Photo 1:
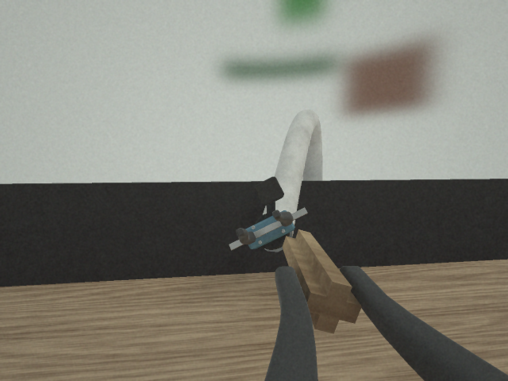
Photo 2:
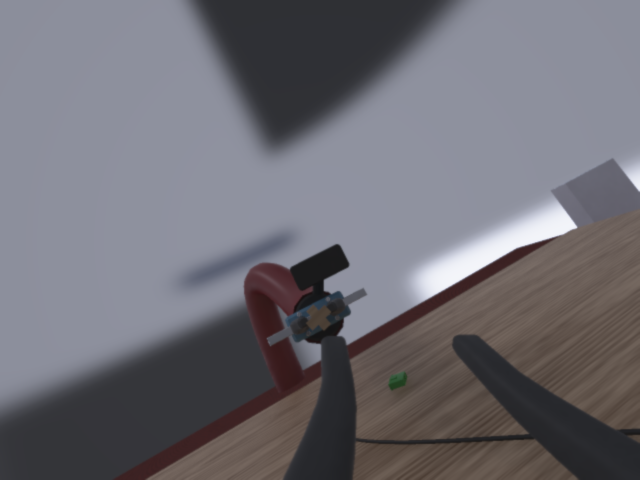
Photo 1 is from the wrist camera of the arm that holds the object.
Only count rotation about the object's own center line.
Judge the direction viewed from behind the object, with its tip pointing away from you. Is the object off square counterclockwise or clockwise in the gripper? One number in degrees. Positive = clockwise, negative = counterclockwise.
16
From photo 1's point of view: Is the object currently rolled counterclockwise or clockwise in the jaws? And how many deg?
clockwise, 16°
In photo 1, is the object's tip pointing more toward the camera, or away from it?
away
